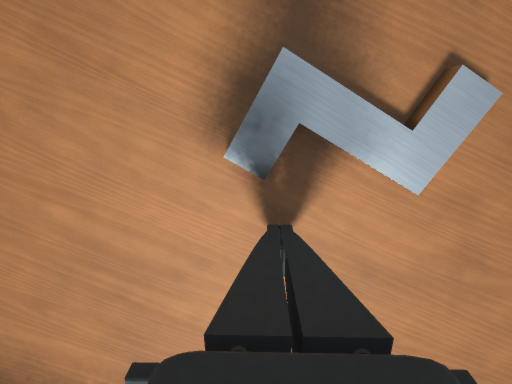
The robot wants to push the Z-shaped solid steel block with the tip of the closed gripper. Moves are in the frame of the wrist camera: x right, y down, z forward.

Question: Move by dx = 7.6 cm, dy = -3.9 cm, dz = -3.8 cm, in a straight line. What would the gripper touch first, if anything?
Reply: Nothing

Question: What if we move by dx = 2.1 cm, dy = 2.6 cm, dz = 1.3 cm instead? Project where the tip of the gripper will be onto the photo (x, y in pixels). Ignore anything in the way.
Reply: (307, 269)

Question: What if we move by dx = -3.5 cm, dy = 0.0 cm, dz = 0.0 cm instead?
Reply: (225, 236)

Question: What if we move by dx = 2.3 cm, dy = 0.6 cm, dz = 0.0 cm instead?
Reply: (314, 246)

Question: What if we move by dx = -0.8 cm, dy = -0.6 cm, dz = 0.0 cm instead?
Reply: (266, 227)
